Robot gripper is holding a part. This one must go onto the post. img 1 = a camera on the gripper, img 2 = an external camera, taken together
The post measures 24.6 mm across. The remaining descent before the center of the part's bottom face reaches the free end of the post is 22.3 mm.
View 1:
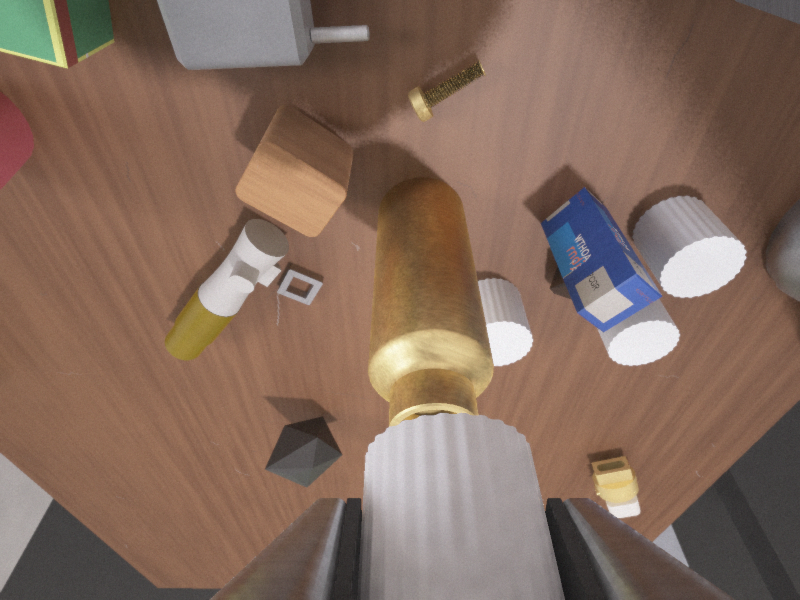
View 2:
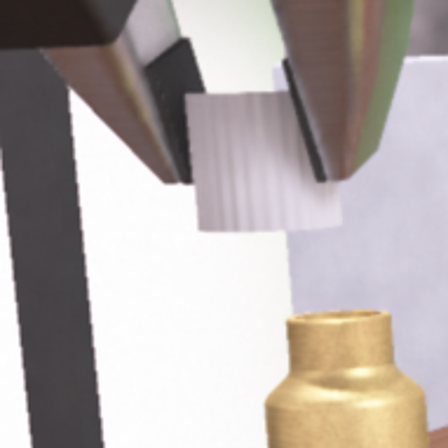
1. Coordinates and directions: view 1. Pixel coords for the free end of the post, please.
(434, 431)
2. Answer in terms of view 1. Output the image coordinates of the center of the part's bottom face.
(447, 458)
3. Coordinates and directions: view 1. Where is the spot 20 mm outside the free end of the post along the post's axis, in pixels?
(439, 506)
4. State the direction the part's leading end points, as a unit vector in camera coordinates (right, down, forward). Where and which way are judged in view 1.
[0.00, -0.68, 0.73]
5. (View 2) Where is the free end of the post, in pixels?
(338, 315)
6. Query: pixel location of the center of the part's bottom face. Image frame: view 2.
(270, 228)
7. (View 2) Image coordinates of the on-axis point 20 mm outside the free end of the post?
(331, 229)
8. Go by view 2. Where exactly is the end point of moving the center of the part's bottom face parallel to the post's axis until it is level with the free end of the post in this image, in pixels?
(278, 327)
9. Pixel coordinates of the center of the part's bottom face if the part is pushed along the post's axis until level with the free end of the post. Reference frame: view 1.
(439, 367)
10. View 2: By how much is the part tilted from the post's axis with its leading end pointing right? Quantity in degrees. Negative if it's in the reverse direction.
0
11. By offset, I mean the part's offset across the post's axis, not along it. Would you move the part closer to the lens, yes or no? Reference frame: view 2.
No
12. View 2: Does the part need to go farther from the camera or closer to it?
Farther from the camera, by 23.3 mm.
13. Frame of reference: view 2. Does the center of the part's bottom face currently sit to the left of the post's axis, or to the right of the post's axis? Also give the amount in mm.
Left, 13.6 mm
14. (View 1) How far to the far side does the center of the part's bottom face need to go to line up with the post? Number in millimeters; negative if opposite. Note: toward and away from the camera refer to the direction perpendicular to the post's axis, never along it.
26.8
